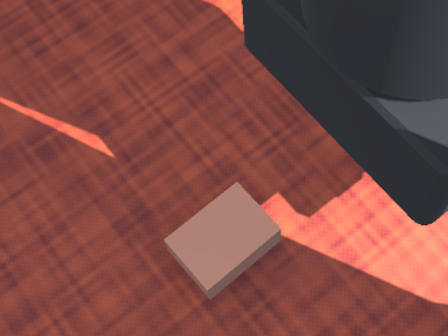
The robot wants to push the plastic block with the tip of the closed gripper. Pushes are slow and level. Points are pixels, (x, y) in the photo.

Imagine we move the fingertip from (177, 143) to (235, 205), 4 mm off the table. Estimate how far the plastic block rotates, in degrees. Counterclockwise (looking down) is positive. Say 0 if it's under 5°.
-37
